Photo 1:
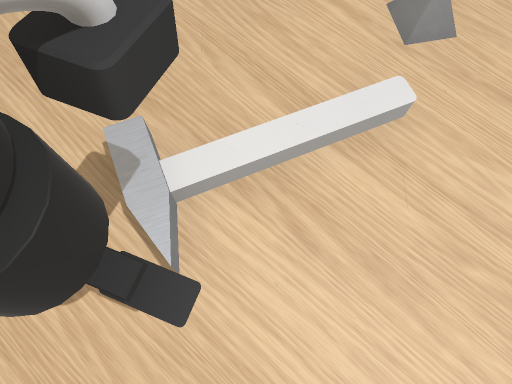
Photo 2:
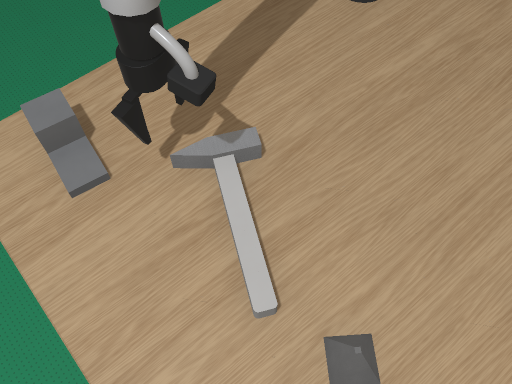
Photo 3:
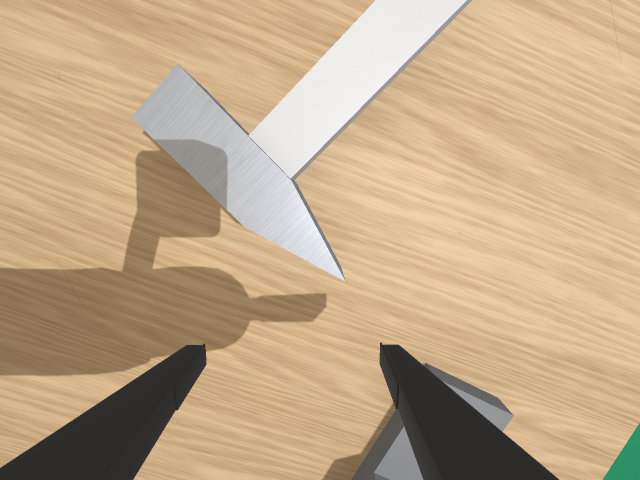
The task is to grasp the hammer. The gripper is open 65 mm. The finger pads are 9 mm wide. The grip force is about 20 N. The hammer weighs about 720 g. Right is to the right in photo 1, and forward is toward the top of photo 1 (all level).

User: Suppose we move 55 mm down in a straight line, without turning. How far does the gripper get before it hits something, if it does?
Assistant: All the way
